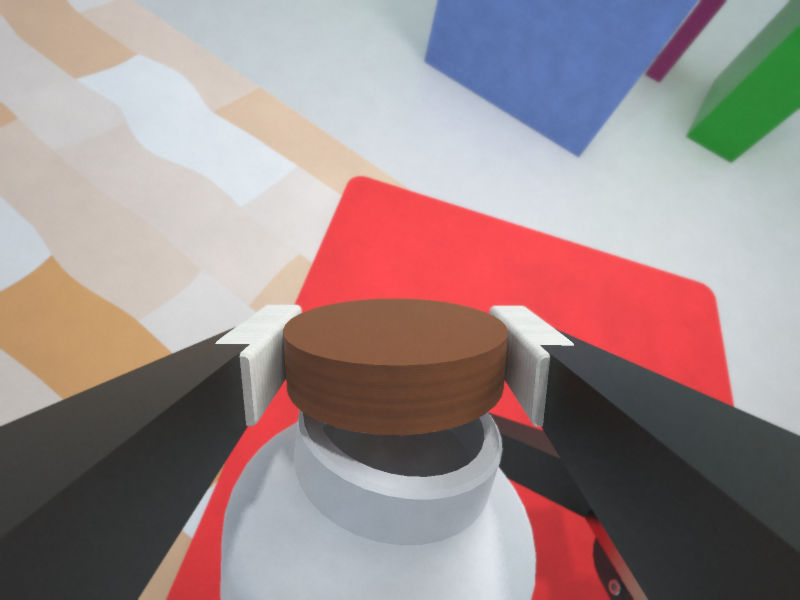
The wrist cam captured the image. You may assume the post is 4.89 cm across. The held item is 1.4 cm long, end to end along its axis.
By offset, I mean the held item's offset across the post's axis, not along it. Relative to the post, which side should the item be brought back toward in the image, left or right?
Right

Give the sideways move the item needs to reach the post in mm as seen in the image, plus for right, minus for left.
+3.4 mm

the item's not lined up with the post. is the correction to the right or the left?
to the right

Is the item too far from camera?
Yes

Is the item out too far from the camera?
Yes

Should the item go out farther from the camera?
No

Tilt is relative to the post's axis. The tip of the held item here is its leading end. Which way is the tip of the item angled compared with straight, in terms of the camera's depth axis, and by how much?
Toward the camera, 4.2°

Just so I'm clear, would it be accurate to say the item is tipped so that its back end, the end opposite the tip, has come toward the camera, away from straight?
No

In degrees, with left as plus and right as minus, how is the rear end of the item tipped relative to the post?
+9.5°

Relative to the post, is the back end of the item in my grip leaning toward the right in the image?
No

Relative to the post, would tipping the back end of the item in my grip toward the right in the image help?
Yes
